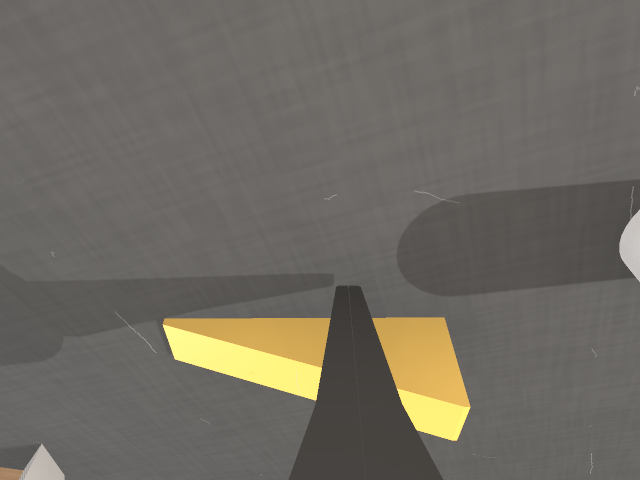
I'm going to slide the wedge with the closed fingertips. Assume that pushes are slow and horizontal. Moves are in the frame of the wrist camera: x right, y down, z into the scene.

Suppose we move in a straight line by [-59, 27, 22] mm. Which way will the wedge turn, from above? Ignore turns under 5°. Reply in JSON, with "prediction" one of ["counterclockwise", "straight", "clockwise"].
{"prediction": "counterclockwise"}
